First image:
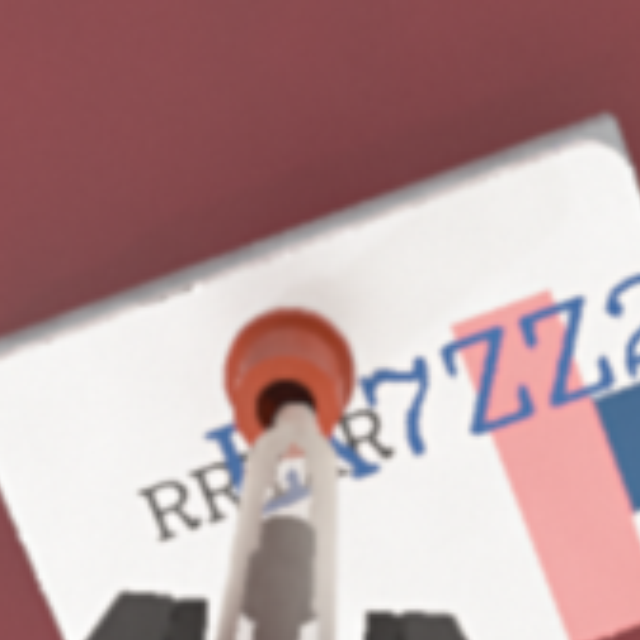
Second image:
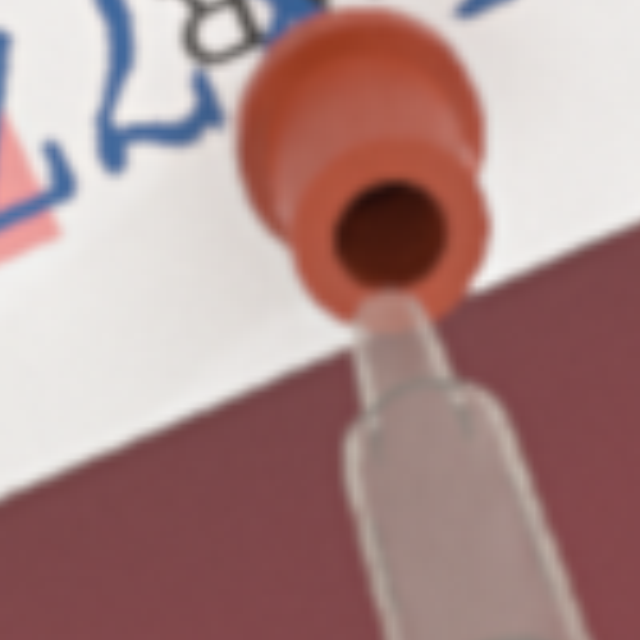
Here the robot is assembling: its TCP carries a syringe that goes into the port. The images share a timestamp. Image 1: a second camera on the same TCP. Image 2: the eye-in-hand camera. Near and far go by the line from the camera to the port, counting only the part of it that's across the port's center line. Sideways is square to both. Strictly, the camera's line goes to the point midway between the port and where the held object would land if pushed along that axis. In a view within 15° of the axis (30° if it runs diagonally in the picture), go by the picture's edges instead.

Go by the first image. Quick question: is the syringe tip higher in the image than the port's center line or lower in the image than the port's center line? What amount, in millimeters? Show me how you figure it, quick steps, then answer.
Tip at (296, 423), port at (285, 408)
Gap along the axis ≈ 12.1 mm
Pushed straight in, it lands at (298, 398)
Its miss has a component of 9.6 px up in the image
Scale that way ≈ 8.41 px/mm
Offset = 9.6 / 8.41 = 1.1 mm
So: higher, 1.1 mm
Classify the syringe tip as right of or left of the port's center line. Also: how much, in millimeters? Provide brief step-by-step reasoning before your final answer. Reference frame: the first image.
Tip at (296, 423), port at (285, 408)
Gap along the axis ≈ 12.1 mm
Pushed straight in, it lands at (298, 398)
Its miss has a component of 13.0 px right
Scale that way ≈ 8.69 px/mm
Offset = 13.0 / 8.69 = 1.5 mm
So: right, 1.5 mm
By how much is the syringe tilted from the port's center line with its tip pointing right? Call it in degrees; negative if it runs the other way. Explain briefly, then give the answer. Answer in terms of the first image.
Tip at (296, 423)
50 mm back along its center line: (282, 566)
If it were straight, that would be at (284, 566)
The difference has a component of 1.4 px left
At about 11.9 px/mm, that's 1.4 / 11.9 = 0.1 mm
Its tail end leans asin(0.1 / 50) = 0° that way
So: 0
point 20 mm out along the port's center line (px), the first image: (280, 452)
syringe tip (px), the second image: (388, 328)
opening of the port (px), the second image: (390, 236)
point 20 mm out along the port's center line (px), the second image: (430, 359)
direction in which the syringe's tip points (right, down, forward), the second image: [0.00, -0.56, 0.83]
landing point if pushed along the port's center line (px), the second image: (366, 256)
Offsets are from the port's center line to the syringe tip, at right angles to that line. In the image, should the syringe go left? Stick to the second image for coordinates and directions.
No
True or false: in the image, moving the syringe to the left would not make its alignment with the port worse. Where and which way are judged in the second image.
False
